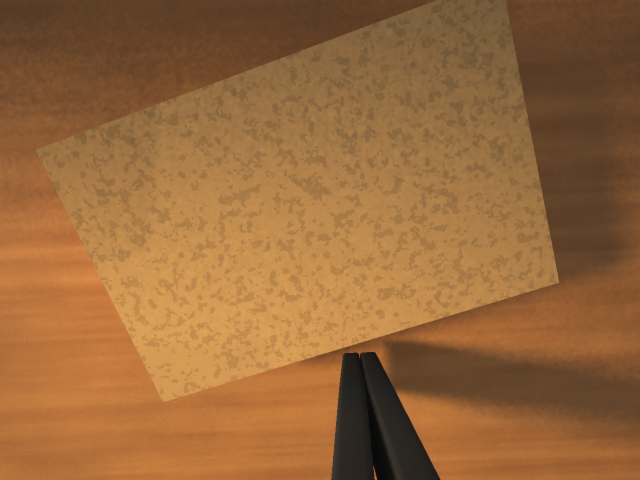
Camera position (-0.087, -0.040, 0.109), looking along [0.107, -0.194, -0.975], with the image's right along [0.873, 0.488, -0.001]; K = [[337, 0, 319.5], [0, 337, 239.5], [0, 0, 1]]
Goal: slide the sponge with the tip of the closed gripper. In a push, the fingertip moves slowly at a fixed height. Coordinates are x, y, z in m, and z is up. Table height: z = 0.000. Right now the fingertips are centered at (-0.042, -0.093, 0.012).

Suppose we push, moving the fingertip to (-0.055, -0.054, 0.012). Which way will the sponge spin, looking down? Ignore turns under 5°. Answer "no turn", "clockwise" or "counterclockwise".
counterclockwise

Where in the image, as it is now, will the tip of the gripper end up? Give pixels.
(390, 259)

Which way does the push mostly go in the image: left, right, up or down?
up

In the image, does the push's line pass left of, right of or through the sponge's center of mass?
Right of it

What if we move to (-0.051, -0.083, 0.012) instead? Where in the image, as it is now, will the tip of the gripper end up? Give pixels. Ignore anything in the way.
(354, 342)

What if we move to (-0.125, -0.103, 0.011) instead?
(110, 285)
